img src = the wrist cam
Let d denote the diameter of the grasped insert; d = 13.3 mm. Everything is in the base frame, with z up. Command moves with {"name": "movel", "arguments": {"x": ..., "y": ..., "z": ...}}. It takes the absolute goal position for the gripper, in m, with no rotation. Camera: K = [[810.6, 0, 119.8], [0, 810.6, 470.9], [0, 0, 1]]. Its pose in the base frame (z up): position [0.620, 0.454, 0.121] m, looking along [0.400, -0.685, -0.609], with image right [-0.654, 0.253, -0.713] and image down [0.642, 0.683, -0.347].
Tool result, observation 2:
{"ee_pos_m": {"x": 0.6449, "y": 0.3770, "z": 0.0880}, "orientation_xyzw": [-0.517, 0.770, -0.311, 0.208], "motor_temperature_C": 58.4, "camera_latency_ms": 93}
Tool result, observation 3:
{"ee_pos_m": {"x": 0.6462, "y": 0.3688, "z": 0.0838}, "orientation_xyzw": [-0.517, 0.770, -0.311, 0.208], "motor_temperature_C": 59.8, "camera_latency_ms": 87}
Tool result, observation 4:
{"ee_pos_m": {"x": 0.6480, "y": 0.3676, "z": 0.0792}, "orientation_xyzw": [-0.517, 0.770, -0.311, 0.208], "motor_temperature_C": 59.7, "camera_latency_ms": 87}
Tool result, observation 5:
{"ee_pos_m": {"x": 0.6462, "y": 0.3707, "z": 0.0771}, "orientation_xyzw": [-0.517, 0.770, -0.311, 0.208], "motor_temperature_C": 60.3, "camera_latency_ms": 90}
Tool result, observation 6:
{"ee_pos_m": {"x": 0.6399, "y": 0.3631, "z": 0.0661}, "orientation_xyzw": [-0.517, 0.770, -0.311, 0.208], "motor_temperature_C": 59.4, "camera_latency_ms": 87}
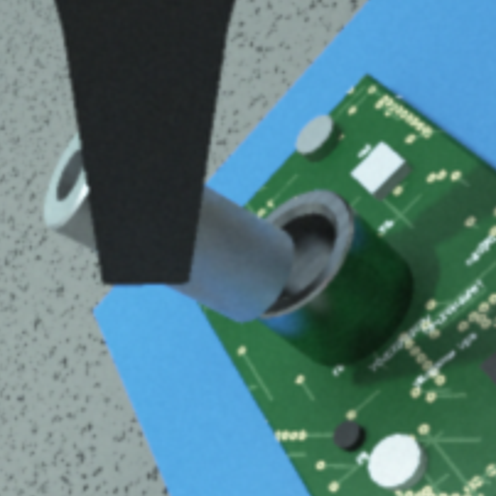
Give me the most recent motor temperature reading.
59.4 C
